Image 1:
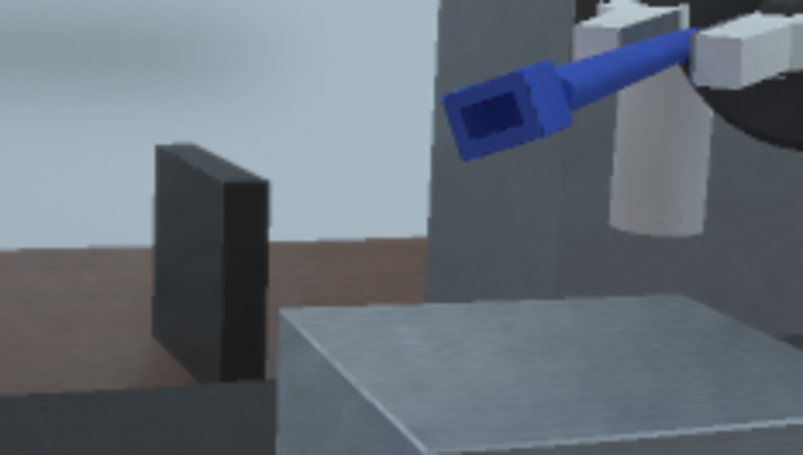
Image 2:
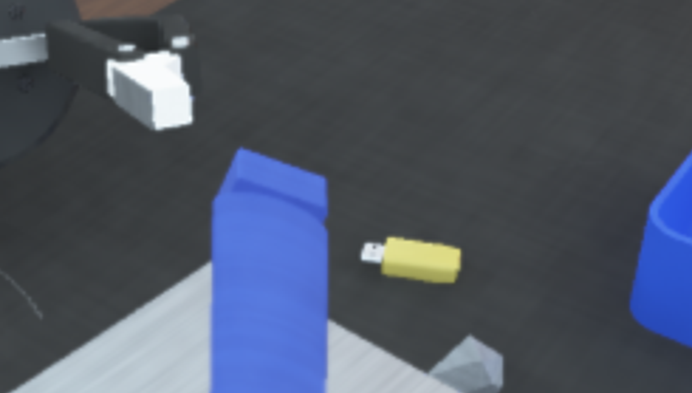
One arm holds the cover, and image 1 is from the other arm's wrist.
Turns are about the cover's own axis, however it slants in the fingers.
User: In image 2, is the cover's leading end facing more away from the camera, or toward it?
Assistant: away
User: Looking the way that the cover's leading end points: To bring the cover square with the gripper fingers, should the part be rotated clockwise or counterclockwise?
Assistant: counterclockwise
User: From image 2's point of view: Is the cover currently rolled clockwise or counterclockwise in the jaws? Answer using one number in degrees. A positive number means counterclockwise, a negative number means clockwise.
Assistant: -21.6
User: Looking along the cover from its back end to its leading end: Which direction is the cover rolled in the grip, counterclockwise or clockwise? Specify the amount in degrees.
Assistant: clockwise, 21.6°
